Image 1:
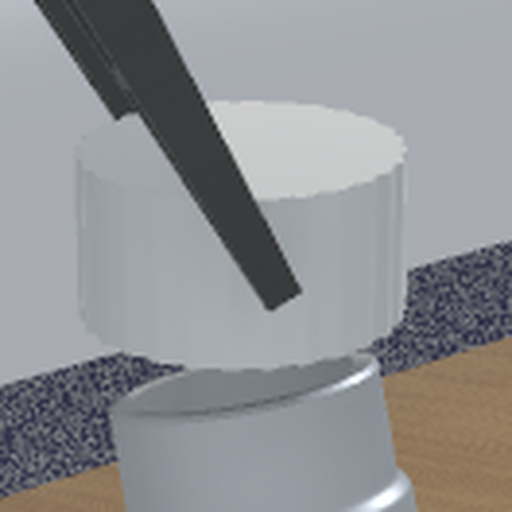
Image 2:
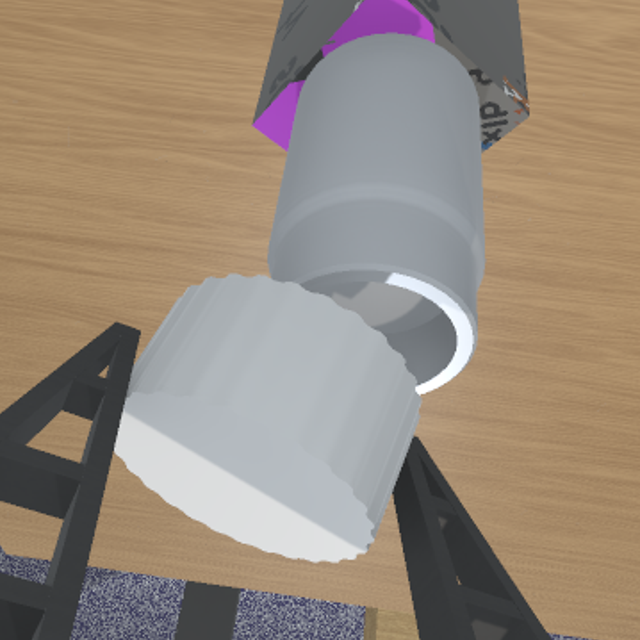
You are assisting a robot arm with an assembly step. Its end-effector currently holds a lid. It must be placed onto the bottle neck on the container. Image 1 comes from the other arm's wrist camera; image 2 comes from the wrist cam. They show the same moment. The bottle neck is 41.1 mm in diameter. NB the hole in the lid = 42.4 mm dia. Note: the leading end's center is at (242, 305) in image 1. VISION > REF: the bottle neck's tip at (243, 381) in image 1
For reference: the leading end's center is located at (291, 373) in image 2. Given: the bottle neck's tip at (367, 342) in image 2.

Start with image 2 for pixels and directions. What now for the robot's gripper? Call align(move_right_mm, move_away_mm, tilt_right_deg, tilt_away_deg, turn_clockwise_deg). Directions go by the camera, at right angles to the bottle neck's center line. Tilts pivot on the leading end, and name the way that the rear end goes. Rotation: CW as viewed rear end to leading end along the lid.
align(13.2, 5.9, 15, -1, 0)
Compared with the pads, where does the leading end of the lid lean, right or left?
right
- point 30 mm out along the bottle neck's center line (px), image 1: (209, 186)
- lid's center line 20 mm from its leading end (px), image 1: (242, 173)
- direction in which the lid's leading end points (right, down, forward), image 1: [-0.01, 0.97, 0.24]
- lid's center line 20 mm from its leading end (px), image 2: (244, 465)
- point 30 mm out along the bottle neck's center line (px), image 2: (356, 480)
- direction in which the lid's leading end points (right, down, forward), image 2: [0.39, -0.76, 0.51]
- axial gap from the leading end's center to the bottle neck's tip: 13.6 mm
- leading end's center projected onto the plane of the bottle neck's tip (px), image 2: (300, 314)
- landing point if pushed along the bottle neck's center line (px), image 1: (259, 398)
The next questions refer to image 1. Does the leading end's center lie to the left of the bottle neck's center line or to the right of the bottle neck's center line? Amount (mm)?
right, 1.8 mm
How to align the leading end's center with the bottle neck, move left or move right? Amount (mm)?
left, 1.8 mm
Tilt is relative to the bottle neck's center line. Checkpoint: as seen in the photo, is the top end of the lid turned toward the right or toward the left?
right
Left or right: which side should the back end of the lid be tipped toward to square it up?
Left
